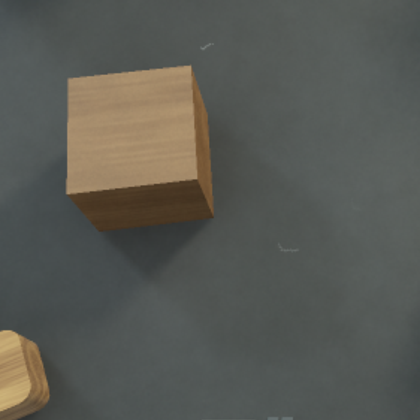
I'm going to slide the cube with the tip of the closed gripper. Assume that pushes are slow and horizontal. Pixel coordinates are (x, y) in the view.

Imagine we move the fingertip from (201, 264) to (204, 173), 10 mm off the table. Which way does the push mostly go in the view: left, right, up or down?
up

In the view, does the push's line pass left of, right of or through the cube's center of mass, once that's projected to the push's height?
Right of it

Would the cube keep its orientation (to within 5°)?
No
